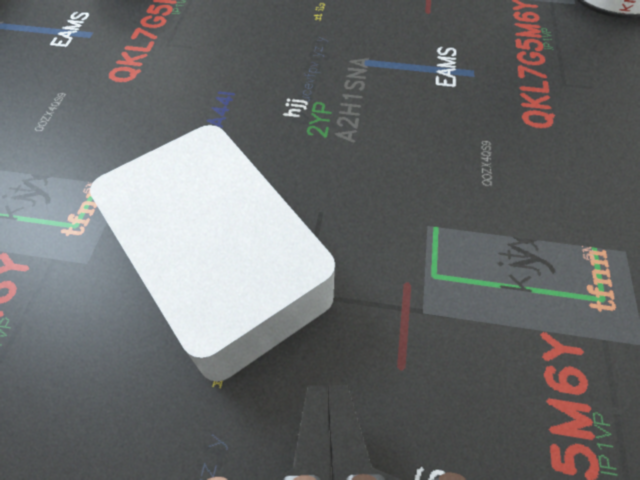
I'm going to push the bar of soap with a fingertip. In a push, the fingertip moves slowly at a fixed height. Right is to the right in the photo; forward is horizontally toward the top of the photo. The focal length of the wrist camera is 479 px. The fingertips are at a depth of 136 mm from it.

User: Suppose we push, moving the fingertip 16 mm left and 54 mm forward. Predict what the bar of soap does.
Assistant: It slides, and turns counterclockwise by about 20° (seen from above).
